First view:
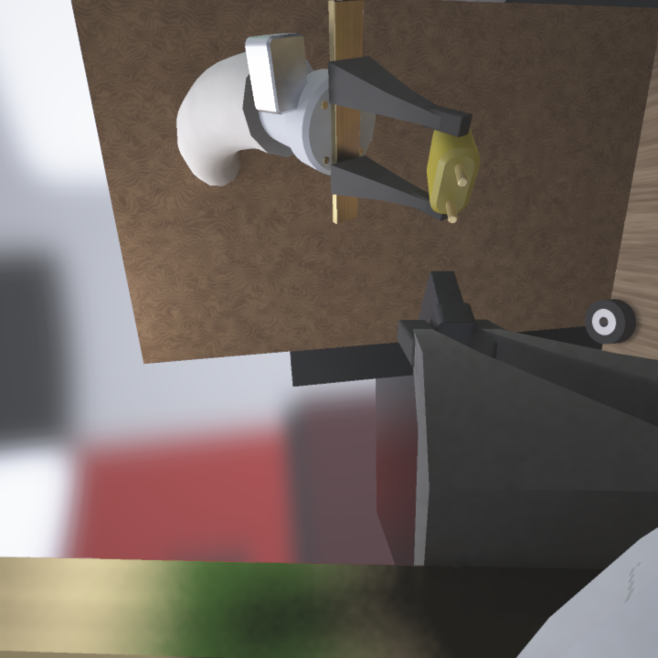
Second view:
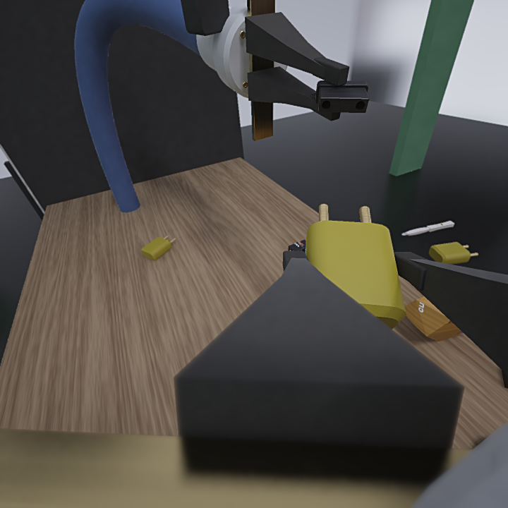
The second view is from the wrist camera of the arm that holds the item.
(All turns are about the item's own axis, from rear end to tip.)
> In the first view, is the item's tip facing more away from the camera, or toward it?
Toward
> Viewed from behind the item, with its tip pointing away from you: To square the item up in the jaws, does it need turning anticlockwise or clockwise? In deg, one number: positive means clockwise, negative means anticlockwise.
1
